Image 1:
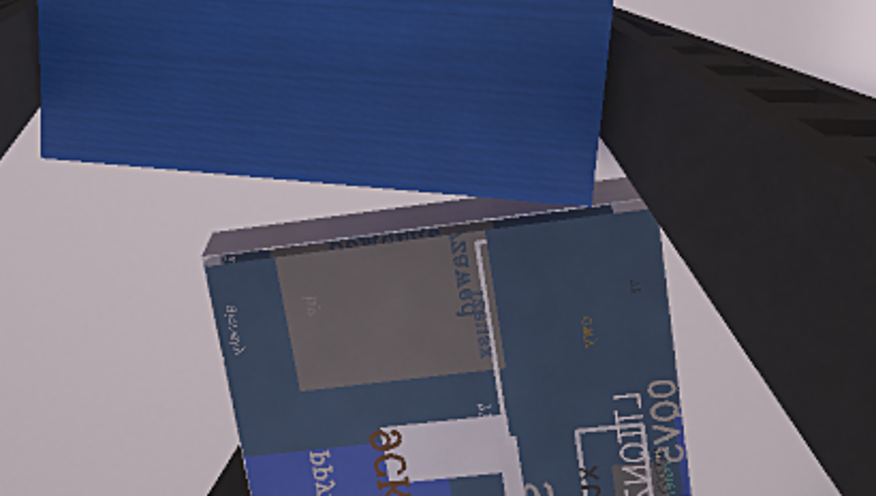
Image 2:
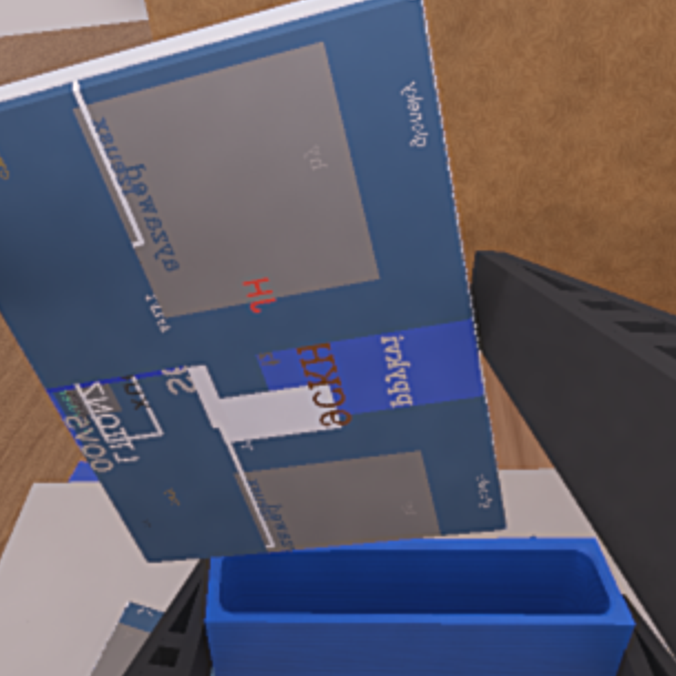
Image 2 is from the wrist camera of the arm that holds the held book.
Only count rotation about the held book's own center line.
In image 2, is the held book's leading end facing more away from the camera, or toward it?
away
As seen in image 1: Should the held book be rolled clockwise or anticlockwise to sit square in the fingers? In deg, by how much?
clockwise, 6°
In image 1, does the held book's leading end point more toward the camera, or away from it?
toward
